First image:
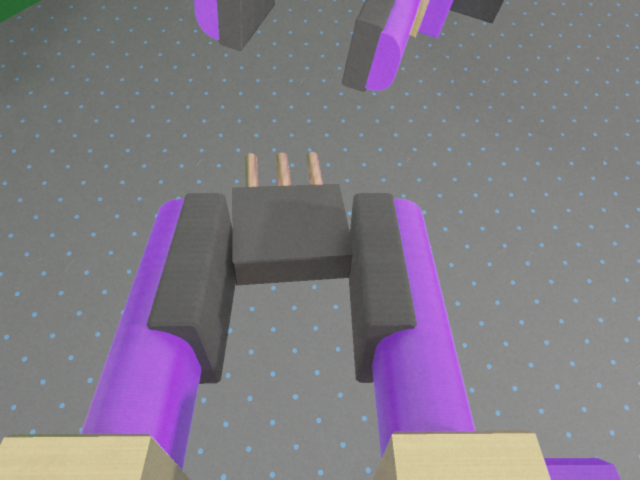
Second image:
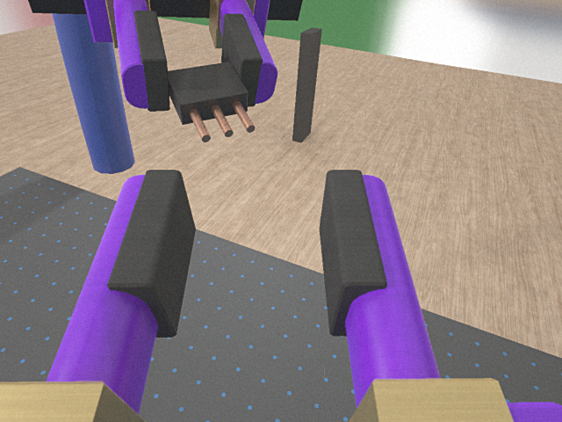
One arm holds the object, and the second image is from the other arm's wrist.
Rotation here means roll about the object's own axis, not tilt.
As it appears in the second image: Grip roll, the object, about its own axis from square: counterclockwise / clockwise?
Counterclockwise
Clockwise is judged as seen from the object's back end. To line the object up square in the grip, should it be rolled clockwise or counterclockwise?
Counterclockwise
